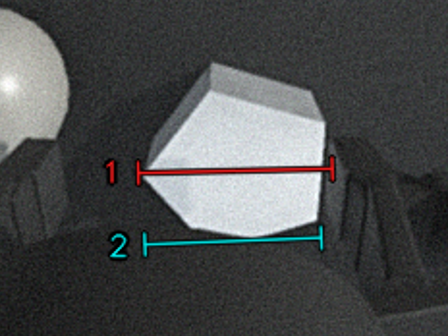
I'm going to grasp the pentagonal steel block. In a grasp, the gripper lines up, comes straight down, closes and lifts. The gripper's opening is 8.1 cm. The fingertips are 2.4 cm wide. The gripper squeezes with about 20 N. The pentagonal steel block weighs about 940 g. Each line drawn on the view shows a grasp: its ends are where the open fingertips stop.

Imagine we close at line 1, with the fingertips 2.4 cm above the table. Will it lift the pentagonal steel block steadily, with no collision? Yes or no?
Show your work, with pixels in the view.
Open fingertips: (138, 173) and (332, 168)
Way in: clear.
The fingers overlap it by 1.0 cm from their tips.
Width at the pads: 6.9 cm
Once gripped, the pads press on it head-on.
Weight: about 940 g
Center of mass: (240, 156), 0.4 cm horizontally from the middle of where it's gripped
The pads can hold that.
Answer: Yes
